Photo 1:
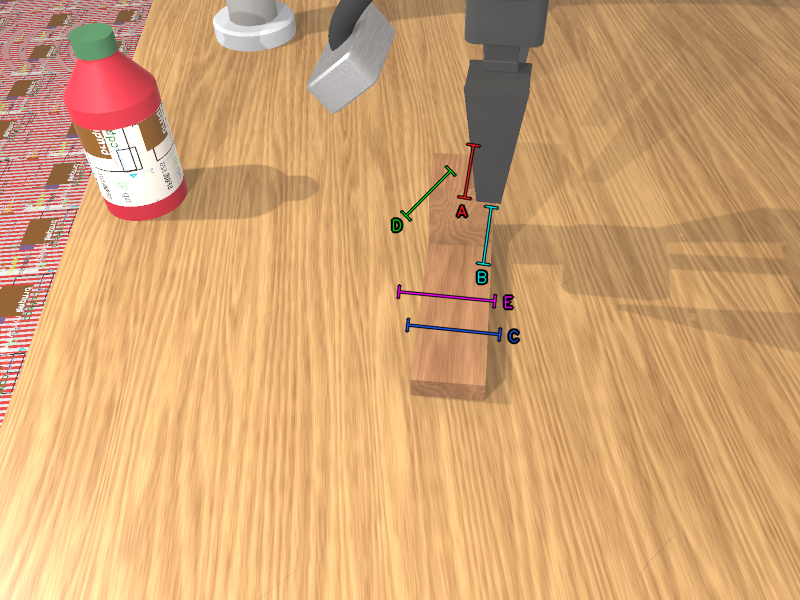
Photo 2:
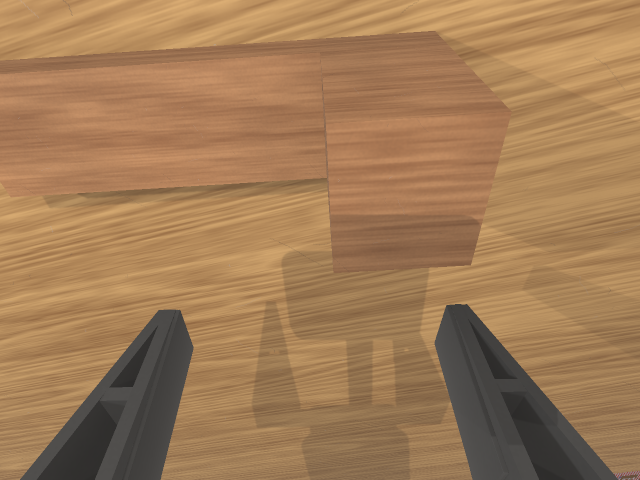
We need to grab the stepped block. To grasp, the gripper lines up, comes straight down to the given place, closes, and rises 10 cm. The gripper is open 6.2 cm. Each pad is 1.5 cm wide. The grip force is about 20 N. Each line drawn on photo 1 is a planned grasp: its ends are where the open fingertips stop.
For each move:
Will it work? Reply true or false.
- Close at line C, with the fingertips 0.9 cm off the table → true
